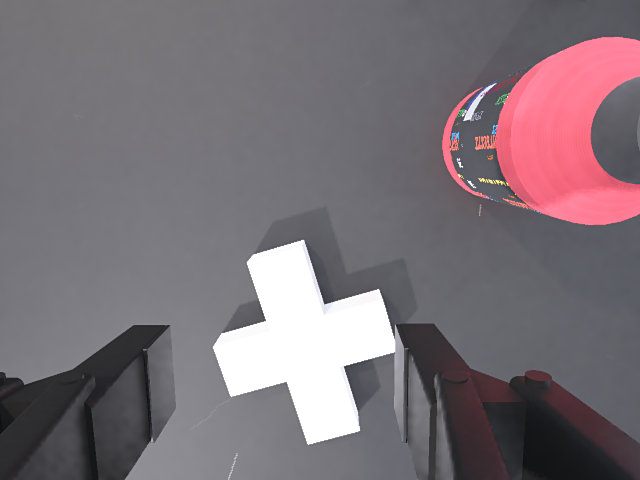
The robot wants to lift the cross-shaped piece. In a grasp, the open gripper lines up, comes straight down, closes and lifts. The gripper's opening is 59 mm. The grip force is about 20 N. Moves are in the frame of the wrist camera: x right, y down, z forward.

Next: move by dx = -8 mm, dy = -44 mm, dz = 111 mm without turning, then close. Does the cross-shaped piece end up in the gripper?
No.

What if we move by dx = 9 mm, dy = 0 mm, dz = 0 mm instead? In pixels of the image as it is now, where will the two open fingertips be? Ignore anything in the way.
(208, 367) and (429, 366)

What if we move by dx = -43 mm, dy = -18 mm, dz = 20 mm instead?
(54, 291) and (243, 290)
